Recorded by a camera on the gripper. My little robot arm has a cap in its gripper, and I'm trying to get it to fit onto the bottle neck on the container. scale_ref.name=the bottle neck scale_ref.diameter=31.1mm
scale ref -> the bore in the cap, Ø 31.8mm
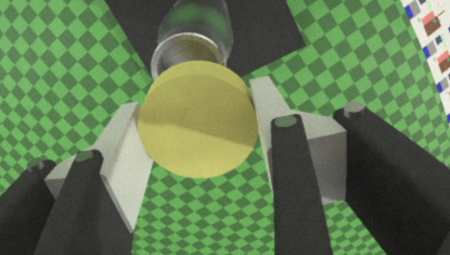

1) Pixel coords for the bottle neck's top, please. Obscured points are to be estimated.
(188,70)

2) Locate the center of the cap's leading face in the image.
(199,112)

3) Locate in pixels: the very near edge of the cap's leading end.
(208,61)

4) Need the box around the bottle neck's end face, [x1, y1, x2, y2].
[152, 34, 224, 103]

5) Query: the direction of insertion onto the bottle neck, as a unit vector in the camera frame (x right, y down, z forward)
[-0.01, -0.40, 0.92]

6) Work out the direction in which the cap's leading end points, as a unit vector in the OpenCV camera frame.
[-0.01, -0.40, 0.92]

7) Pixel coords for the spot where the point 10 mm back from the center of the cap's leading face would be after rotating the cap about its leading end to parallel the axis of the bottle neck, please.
(197,128)

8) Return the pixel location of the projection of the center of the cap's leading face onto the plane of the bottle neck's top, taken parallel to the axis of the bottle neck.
(202,78)

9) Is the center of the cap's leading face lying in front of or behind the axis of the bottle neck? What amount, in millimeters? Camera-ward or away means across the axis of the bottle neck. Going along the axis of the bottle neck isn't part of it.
2 mm behind

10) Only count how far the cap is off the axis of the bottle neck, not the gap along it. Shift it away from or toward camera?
Toward

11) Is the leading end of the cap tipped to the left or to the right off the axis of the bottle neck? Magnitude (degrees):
0°

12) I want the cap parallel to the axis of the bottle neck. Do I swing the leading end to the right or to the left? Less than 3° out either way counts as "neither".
neither

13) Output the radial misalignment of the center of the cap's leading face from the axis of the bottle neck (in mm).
7
